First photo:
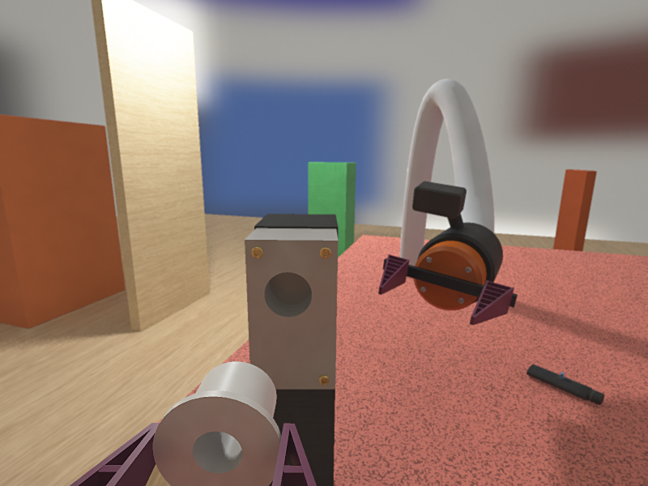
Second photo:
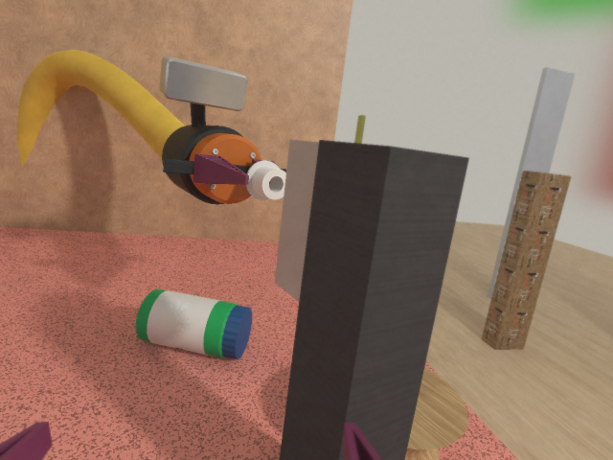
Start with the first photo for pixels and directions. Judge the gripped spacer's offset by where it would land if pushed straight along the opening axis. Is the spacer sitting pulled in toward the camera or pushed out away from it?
Pushed out away from the camera, 6.4 mm.
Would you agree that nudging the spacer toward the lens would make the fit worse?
No
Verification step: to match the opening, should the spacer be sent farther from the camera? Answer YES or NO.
NO
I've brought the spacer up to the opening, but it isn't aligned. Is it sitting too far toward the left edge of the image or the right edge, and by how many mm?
The left edge, 5.7 mm
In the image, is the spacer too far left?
Yes
